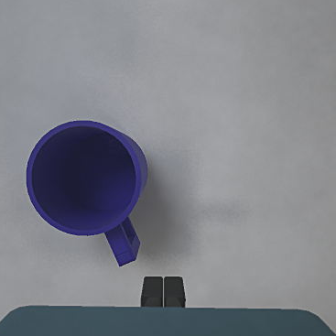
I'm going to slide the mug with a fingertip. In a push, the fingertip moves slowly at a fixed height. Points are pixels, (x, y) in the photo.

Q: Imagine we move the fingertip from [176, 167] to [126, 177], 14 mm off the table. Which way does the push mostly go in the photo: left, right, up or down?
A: left

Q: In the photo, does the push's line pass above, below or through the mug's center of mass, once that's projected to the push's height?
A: Through it

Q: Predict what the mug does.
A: It slides along with almost no turn.
